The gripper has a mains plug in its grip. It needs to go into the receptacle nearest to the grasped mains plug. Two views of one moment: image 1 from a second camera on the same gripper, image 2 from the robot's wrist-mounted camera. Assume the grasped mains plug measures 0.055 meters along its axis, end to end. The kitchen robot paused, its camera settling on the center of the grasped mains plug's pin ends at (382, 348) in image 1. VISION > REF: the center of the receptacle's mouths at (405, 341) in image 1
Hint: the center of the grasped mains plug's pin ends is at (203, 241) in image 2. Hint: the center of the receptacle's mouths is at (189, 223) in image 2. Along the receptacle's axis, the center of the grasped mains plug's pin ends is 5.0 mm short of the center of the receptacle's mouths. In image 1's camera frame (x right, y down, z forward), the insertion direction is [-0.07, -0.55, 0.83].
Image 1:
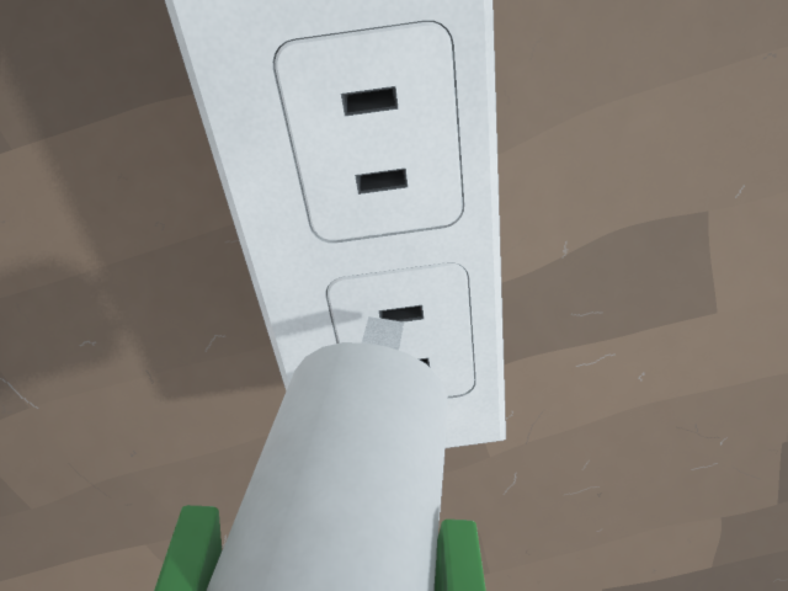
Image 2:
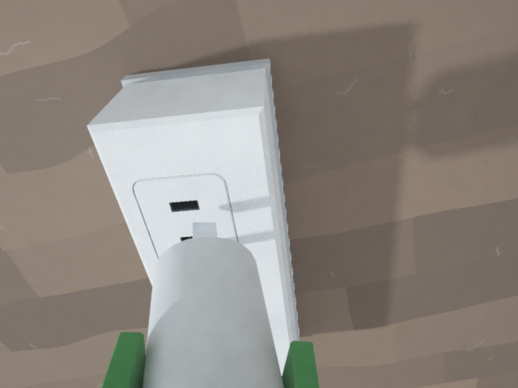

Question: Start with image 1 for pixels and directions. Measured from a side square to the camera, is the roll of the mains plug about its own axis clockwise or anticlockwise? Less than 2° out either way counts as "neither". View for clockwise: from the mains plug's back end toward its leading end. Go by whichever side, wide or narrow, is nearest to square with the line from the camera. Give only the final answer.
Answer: anticlockwise
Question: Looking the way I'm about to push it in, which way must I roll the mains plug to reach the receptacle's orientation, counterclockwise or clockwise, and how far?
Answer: Counterclockwise, 14°.
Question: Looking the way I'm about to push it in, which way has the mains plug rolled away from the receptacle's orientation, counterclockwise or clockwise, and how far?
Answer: Clockwise, 14°.
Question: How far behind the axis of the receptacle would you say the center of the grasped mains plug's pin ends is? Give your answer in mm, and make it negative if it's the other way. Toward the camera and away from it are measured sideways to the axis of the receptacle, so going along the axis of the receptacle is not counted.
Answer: -3
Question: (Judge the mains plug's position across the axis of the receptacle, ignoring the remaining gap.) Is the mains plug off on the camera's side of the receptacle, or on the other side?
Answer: the camera's side
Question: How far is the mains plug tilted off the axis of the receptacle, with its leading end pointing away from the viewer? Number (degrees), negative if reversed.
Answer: -1
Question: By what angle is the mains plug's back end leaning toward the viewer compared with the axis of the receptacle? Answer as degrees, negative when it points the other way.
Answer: -1
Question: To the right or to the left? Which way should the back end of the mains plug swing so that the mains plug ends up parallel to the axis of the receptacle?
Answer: right
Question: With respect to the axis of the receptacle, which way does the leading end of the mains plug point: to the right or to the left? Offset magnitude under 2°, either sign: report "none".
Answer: right
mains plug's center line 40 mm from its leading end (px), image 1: (336, 549)
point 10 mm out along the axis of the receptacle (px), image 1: (409, 376)
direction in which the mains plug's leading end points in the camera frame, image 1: [0.12, -0.57, 0.81]
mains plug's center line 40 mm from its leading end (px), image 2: (210, 370)
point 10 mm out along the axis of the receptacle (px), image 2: (183, 246)
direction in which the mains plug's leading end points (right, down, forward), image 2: [-0.17, -0.54, 0.83]
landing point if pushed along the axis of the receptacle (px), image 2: (205, 230)
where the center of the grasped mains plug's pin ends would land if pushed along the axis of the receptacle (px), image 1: (381, 332)
